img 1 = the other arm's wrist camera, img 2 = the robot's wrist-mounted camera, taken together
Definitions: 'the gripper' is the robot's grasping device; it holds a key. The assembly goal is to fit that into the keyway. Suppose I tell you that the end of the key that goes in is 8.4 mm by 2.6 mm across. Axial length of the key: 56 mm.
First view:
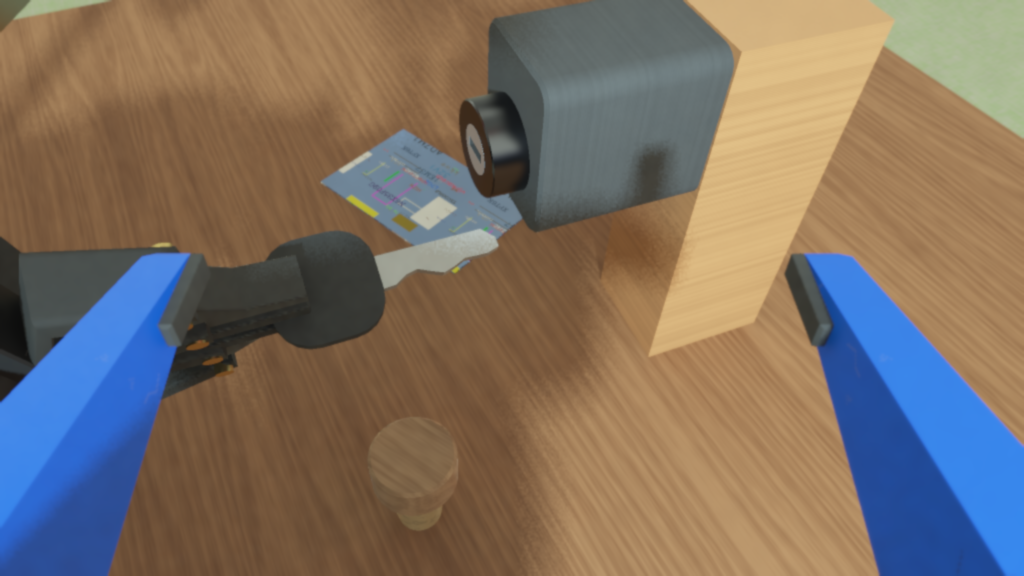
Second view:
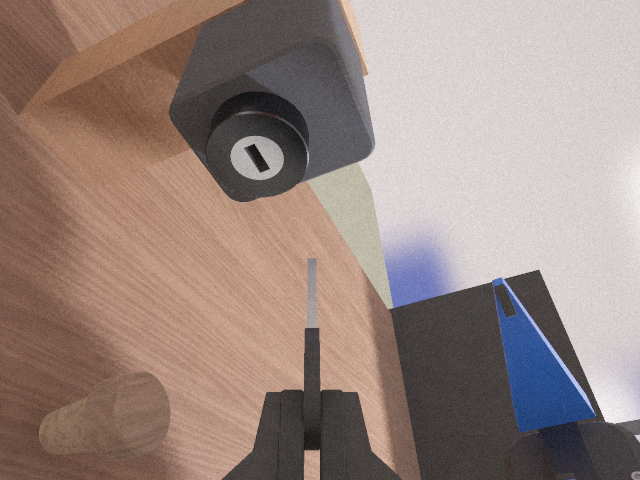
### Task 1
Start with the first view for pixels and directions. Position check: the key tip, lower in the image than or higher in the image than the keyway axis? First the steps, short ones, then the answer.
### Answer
Leading end at (495, 243), keyway at (475, 149)
Gap along the axis ≈ 7.7 mm
Pushed straight in, it lands at (524, 235)
Its miss has a component of 94.8 px toward the bottom of the picture
Scale that way ≈ 3.81 px/mm
Offset = 94.8 / 3.81 = 24.9 mm
=> lower

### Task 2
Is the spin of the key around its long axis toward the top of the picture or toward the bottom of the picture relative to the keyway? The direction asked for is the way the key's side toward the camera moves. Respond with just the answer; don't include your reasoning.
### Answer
down

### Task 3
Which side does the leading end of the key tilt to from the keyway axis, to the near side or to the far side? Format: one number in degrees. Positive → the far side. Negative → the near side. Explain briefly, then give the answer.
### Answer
Leading end at (495, 243)
30 mm back along its center line: (377, 274)
If it were straight, that would be at (377, 274)
The difference has a component of 0.1 px to the far side
At about 0.54 px/mm, that's 0.1 / 0.54 = 0.2 mm
Its back end leans asin(0.2 / 30) = 0° that way
=> 0

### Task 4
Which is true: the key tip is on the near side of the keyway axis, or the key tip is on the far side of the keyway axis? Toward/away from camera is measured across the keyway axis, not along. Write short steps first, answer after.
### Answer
The first view: leading end at (495, 243), keyway at (475, 149)
The second view: leading end at (312, 260), keyway at (257, 158)
Let g be the gap along the axis, d the offset away from the first view's camera, and s the offset downward in the first view
s ≈ 24.9 mm
In the first view it looks 0.2 mm out along the axis: 0.96 g + 0.27 d - 0.02 s = 0.2
In the second view it looks 20.5 mm across the axis (right is positive): -0.98 d - 0.19 s = 20.5
Solving: g = 8.0 mm, d = -25.7 mm
=> near side
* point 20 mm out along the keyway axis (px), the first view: (406, 165)
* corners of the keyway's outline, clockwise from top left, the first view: (469, 135), (480, 155), (480, 164), (469, 144)
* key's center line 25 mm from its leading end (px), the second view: (312, 328)
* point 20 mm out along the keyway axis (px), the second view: (251, 207)
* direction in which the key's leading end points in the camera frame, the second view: [0.00, -0.72, 0.70]
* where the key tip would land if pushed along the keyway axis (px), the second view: (311, 242)

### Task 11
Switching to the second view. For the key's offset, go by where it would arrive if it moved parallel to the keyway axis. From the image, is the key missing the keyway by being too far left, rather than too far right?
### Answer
No

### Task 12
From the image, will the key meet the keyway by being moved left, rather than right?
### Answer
Yes
